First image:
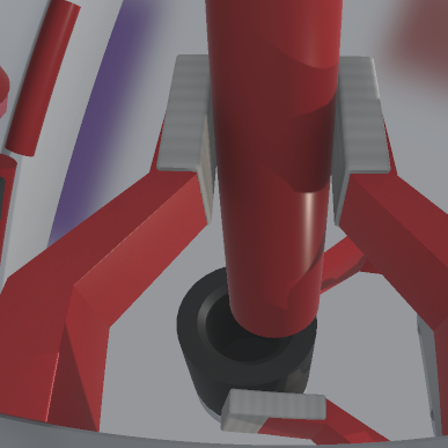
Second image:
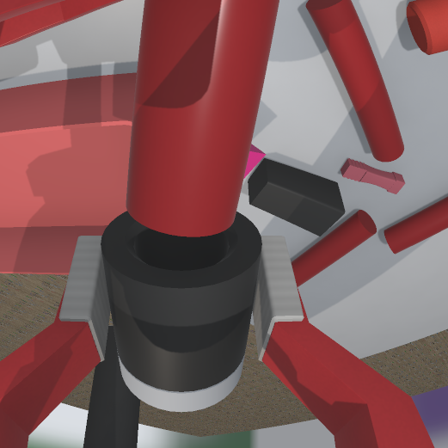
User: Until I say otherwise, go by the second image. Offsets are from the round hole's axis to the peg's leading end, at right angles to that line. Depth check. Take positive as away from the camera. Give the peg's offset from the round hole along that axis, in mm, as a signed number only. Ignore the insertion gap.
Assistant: -7.6
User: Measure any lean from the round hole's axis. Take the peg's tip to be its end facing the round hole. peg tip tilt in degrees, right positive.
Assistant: -7
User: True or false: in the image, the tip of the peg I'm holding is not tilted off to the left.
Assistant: False
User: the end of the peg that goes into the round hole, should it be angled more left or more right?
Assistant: right
